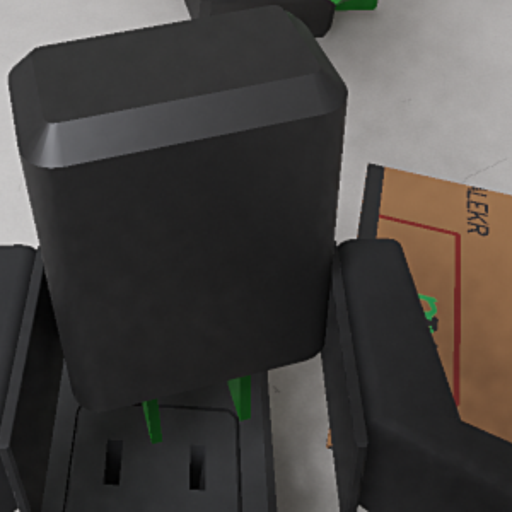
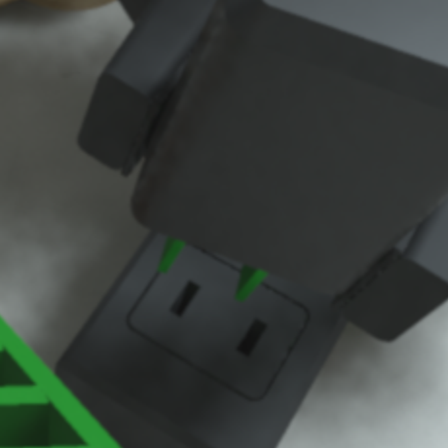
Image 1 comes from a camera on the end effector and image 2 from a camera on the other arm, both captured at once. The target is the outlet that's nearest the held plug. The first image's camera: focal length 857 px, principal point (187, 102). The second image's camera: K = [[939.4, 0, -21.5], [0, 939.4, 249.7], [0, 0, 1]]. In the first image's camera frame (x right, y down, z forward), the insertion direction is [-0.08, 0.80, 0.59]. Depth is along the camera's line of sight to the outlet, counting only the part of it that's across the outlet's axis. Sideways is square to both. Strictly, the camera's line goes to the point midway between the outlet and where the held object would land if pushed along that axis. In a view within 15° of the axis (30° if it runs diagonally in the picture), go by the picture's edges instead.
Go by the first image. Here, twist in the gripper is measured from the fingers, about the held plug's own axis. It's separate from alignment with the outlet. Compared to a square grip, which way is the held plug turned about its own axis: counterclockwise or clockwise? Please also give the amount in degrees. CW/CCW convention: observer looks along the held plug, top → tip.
counterclockwise, 15 deg
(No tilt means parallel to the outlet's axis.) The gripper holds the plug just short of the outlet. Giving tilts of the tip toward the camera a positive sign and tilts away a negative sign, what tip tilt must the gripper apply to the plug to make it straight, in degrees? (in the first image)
+3°
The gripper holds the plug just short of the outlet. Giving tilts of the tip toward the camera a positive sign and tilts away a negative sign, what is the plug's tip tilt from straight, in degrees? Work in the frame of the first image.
-3°
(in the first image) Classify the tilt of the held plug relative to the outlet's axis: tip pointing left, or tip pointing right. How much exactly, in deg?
right, 7 deg
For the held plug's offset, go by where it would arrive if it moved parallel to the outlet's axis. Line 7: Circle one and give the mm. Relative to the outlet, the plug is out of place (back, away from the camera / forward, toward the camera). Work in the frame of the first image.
Back, away from the camera, 1.2 mm
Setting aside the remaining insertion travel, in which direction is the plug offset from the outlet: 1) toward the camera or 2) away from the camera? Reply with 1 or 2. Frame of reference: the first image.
2
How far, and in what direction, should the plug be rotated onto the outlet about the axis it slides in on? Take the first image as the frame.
15 degrees clockwise
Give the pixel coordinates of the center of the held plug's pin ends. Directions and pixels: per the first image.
(196, 413)
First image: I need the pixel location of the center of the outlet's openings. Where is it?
(155, 464)
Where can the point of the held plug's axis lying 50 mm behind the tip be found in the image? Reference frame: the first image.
(178, 150)
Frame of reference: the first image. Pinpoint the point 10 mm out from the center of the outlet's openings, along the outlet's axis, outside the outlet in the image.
(159, 426)
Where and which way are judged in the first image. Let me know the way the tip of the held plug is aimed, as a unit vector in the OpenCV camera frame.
[0.04, 0.78, 0.62]
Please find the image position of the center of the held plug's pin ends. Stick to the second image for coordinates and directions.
(203, 270)
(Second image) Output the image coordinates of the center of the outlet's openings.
(218, 317)
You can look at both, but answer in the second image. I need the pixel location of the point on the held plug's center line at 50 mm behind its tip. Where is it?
(345, 74)
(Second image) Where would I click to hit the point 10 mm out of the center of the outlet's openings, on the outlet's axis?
(230, 290)
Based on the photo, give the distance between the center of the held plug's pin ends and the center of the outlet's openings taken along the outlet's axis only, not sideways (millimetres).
12.5 mm
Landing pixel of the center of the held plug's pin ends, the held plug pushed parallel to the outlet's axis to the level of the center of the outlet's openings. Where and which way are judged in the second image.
(189, 305)
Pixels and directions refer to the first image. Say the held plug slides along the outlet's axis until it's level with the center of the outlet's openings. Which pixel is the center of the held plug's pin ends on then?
(188, 461)
